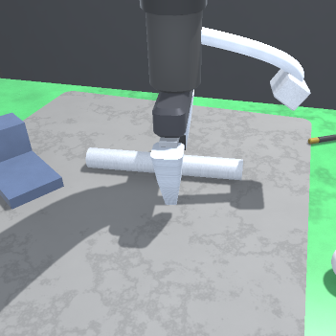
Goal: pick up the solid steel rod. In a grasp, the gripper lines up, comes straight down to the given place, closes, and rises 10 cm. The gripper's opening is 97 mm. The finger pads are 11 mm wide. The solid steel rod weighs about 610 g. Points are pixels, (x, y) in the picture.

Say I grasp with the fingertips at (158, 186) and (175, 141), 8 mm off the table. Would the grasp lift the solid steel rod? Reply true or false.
true
